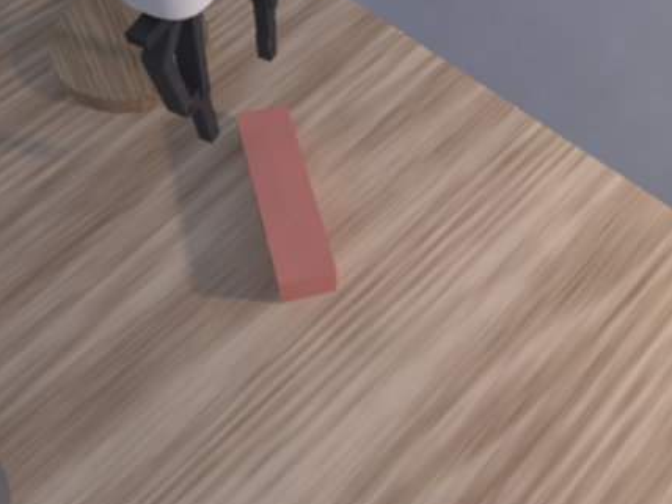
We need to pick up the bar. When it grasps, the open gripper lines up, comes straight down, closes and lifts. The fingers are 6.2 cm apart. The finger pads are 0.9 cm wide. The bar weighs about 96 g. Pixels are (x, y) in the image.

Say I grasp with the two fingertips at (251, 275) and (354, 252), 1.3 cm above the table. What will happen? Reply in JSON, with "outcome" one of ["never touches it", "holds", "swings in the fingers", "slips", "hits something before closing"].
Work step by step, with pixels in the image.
Way in: clear.
The fingers overlap it by 1.2 cm from their tips.
Width at the pads: 3.2 cm
Once gripped, the pads press on it head-on.
Weight: about 96 g
Center of mass: (283, 199), 4.7 cm horizontally from the middle of where it's gripped
The pads can hold that.
Answer: {"outcome": "holds"}
